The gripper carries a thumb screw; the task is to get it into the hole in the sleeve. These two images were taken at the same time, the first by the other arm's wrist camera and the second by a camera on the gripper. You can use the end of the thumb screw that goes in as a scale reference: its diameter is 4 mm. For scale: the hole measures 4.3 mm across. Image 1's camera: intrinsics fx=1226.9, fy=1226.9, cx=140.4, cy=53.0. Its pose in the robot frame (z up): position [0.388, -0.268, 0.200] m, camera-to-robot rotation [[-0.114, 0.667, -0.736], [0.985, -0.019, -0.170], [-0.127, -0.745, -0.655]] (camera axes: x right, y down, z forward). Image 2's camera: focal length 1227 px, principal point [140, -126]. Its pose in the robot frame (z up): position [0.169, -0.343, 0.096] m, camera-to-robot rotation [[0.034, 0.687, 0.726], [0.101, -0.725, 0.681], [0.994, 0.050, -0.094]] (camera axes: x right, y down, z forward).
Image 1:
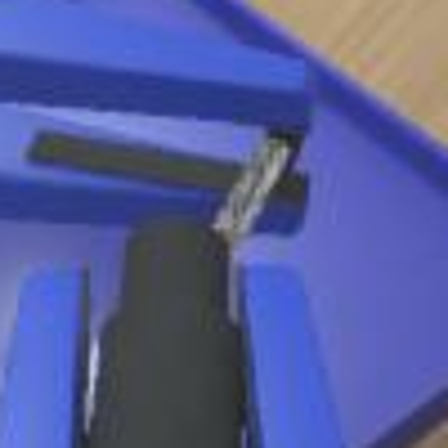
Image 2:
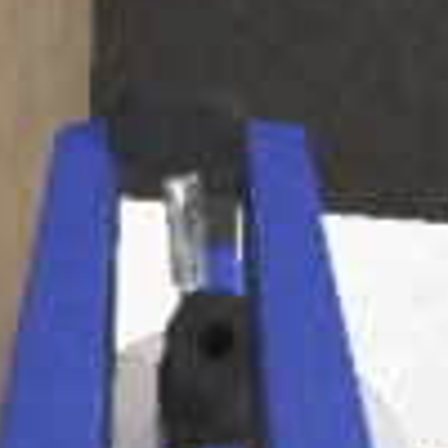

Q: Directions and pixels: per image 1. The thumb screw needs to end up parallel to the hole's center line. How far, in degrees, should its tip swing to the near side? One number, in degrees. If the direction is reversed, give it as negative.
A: 0

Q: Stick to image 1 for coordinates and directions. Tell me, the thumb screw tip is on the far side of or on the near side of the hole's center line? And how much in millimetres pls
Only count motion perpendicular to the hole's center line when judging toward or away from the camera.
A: Far side, 3 mm

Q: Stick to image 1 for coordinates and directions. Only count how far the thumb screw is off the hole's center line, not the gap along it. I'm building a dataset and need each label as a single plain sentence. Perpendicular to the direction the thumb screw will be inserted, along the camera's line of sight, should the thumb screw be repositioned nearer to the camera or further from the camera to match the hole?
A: It should be repositioned nearer to the camera.

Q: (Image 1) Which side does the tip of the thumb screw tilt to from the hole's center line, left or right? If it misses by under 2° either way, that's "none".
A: Left

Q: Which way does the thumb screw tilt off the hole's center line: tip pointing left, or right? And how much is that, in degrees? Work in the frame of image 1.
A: Left, 21°

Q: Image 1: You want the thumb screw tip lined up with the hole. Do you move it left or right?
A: Left

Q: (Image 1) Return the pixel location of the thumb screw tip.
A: [226, 237]

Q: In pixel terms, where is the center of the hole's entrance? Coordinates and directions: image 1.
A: [178, 249]

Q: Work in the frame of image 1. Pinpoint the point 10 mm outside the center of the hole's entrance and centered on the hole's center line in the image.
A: [182, 184]

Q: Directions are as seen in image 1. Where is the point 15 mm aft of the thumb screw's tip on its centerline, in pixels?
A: [271, 153]

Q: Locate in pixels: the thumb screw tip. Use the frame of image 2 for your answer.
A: [188, 278]

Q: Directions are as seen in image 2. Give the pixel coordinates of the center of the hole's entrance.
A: [215, 340]

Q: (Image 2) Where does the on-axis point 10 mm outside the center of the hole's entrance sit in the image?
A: [213, 305]

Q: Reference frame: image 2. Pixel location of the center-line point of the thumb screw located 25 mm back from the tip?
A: [176, 99]

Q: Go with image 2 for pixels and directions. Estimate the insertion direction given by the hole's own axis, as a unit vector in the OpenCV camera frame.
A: [0.07, 0.65, 0.75]

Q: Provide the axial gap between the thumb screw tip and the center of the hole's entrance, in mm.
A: 4 mm

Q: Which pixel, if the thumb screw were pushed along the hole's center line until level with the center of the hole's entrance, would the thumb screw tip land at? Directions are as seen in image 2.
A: [190, 294]

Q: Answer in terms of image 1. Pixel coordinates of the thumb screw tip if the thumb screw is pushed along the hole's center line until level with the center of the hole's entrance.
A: [225, 267]
